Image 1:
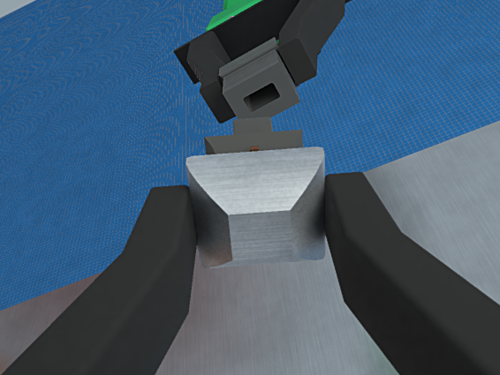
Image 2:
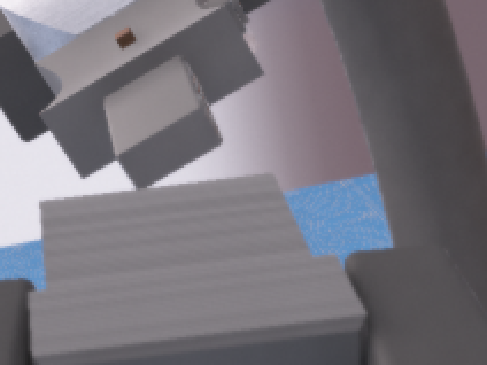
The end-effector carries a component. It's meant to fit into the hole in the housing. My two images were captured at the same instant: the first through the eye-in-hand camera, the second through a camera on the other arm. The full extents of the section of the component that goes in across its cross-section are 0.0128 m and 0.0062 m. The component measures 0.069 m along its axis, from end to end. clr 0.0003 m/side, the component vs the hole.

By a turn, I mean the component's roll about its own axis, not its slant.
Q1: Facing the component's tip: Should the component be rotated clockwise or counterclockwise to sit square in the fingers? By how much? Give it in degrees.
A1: 0°
